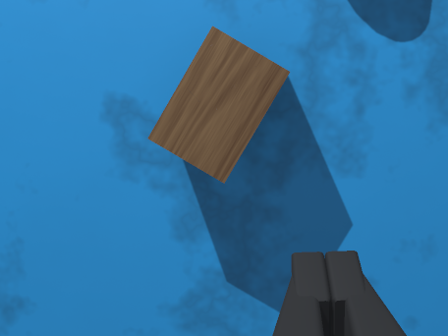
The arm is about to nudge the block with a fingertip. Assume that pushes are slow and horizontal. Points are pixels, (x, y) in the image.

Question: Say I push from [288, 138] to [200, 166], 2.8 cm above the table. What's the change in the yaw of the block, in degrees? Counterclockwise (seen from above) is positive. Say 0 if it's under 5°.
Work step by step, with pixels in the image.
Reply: In the image, it goes mostly left.
The center of mass is at [224, 102].
The push's line passes below the center of mass.
Pushing left, below the center of mass, turns it clockwise.
Answer: -28
